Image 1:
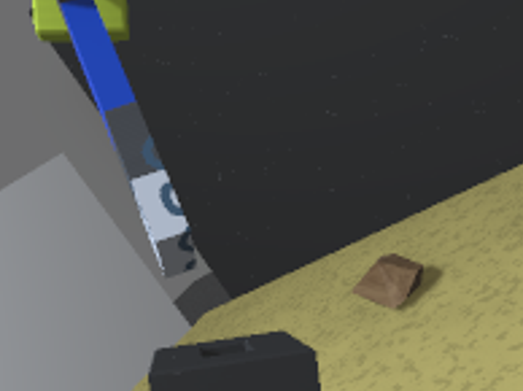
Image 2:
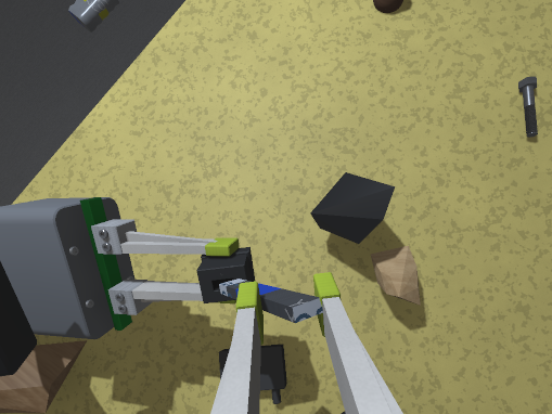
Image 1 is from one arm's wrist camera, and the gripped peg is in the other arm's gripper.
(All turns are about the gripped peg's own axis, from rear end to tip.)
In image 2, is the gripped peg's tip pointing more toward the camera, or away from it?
Away
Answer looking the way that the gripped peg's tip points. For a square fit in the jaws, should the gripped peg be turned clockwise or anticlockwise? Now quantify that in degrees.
Clockwise, 3°
